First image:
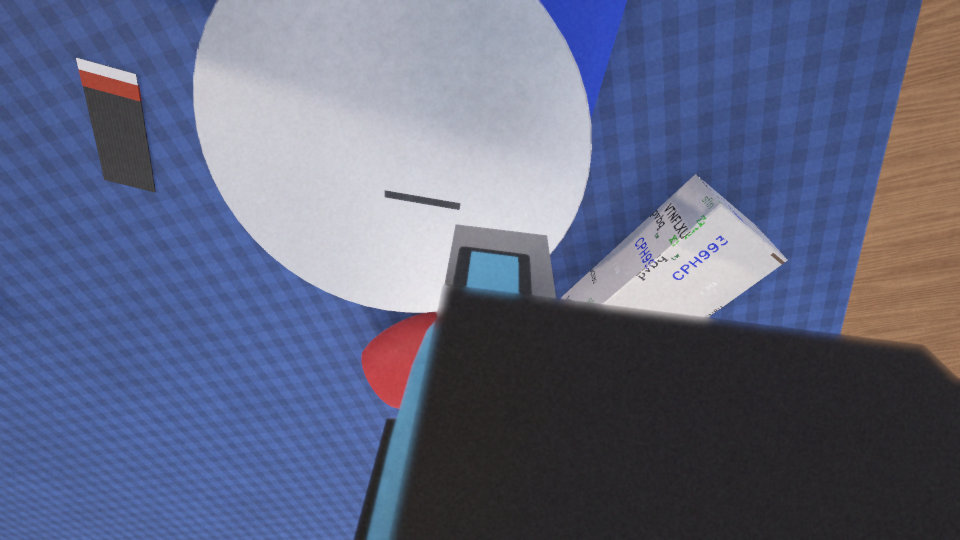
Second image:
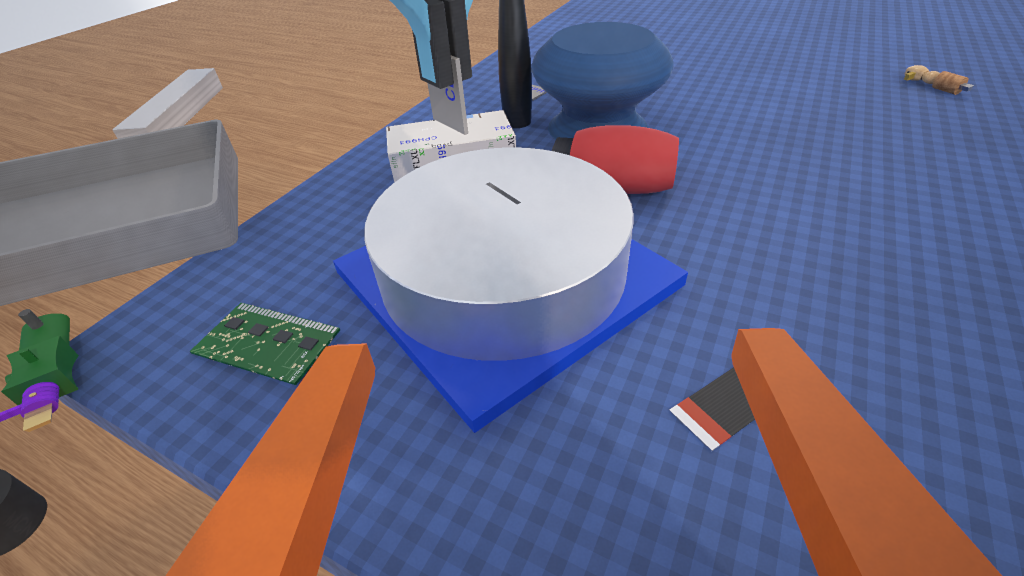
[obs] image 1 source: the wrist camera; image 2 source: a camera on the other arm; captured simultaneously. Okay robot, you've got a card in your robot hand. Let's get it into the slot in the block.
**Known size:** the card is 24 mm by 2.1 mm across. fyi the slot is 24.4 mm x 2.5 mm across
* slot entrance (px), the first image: (422, 200)
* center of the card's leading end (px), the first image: (500, 232)
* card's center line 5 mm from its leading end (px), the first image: (500, 242)
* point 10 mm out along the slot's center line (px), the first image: (417, 215)
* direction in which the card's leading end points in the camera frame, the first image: [0.05, -0.58, 0.82]
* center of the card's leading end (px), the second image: (450, 126)
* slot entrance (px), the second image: (502, 193)
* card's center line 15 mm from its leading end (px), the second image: (445, 93)
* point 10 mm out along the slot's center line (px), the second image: (501, 174)
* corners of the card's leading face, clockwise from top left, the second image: (433, 119), (437, 118), (468, 133), (464, 135)
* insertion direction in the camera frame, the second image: [0.06, 0.74, 0.67]
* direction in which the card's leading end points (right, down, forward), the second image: [0.06, 0.74, 0.67]
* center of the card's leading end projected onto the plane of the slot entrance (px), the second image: (458, 180)
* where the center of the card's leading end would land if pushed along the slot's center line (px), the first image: (501, 187)
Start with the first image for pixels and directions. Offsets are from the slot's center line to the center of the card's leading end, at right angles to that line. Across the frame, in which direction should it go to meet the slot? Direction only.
left
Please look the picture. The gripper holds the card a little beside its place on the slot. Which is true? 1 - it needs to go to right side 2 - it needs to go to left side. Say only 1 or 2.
2
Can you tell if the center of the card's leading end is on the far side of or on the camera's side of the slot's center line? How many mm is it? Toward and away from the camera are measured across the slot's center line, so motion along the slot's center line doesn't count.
camera's side, 10 mm
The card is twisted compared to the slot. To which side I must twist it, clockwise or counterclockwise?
Clockwise
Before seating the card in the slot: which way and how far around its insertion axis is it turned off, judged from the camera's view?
counterclockwise 3.0°
